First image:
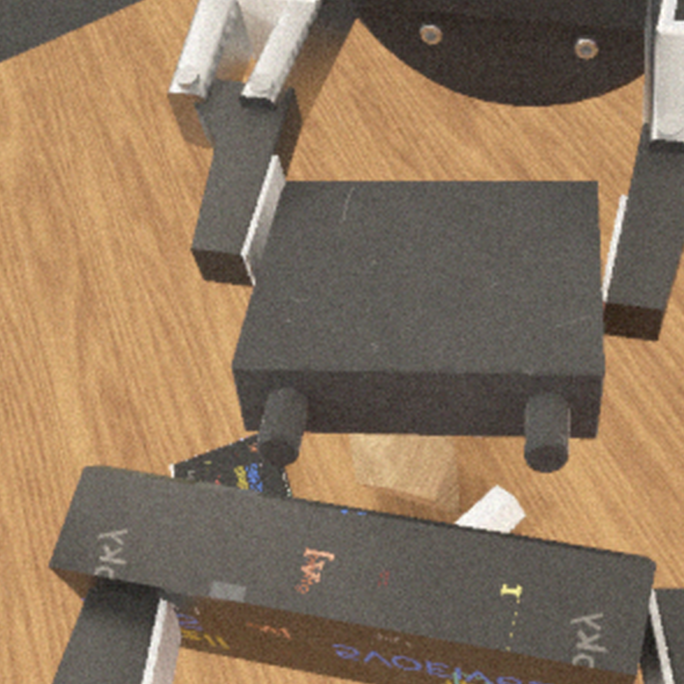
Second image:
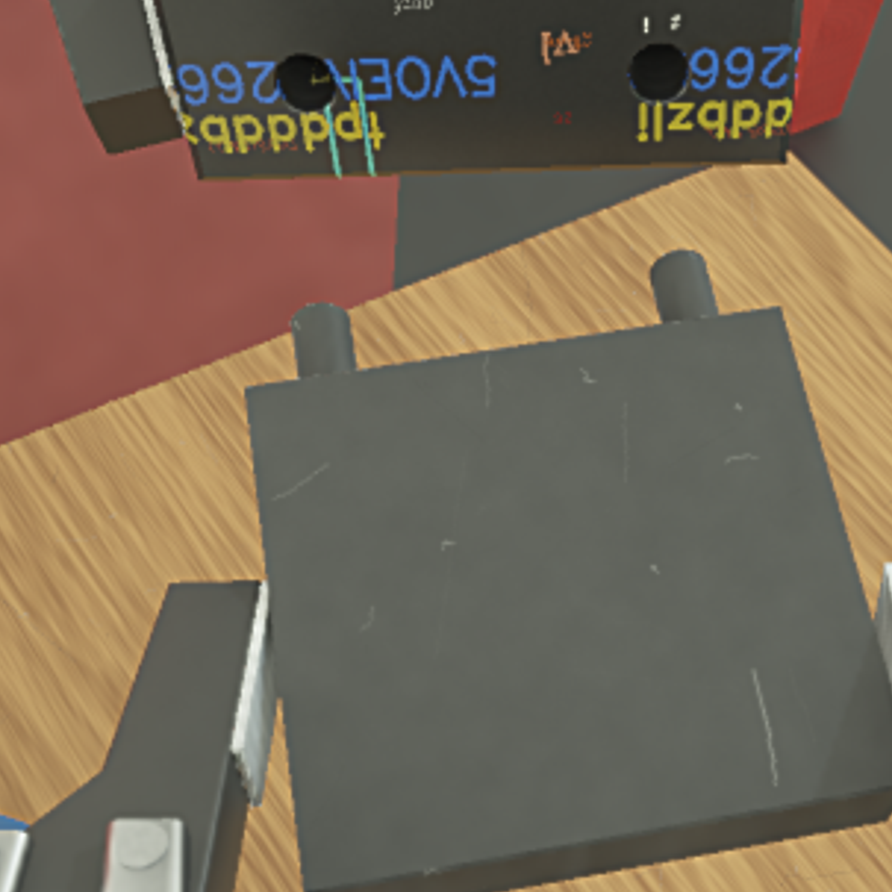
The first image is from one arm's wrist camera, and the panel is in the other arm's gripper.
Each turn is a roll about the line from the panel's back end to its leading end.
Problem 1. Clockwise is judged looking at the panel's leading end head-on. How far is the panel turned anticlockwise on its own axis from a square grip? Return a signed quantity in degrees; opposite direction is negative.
2
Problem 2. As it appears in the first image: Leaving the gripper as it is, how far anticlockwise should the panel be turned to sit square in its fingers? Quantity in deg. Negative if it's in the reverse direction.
-2
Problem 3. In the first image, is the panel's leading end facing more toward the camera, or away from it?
Toward
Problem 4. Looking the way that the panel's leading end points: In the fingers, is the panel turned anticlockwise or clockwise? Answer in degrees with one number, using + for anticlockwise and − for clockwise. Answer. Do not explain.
-2
